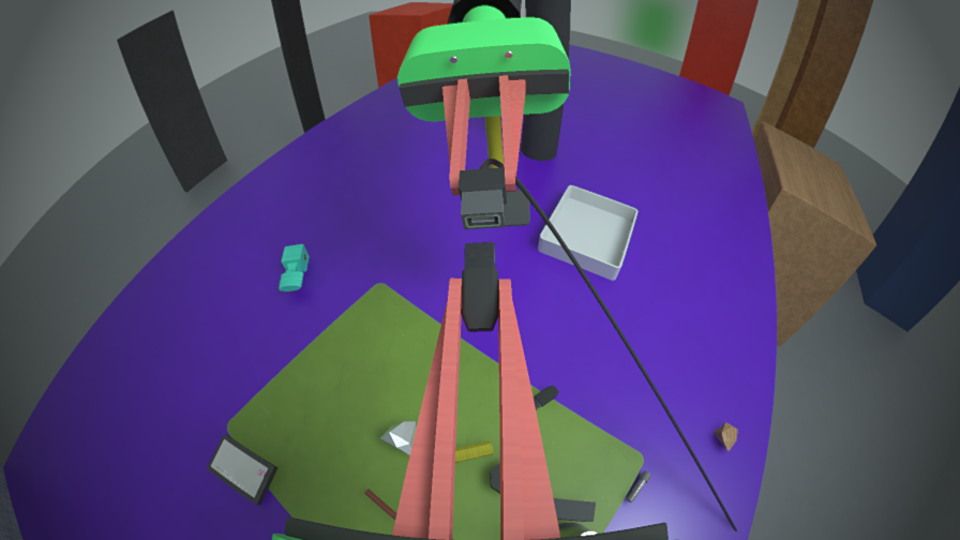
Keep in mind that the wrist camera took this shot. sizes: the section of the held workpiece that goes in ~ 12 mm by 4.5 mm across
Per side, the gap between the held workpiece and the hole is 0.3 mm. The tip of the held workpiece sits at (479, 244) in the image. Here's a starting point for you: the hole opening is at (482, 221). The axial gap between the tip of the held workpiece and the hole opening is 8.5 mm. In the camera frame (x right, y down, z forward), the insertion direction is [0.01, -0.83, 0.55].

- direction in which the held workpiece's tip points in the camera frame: [0.00, -0.90, 0.43]
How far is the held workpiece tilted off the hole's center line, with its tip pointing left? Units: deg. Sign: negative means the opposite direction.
0.9
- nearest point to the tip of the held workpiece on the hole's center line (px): (482, 237)
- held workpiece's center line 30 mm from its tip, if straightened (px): (478, 310)
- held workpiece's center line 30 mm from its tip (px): (480, 314)
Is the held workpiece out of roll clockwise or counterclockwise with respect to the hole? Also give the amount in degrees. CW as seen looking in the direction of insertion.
clockwise, 0.5 degrees
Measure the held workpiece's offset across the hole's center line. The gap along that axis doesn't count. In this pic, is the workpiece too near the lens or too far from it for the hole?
Too far
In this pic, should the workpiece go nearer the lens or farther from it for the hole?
Nearer
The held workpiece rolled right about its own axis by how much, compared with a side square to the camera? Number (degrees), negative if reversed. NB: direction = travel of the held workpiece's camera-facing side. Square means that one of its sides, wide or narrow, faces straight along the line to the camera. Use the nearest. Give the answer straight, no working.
-5.9
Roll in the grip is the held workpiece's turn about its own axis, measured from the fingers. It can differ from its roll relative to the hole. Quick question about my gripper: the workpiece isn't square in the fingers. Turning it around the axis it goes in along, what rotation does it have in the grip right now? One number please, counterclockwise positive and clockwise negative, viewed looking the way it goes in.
6.2°
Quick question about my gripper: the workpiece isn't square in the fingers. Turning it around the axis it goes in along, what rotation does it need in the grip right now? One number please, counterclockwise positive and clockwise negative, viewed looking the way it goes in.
-6.2°
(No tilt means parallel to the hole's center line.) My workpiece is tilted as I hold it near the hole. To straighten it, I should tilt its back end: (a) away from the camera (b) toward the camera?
b
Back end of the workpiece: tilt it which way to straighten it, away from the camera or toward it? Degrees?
Toward the camera, 8.1°
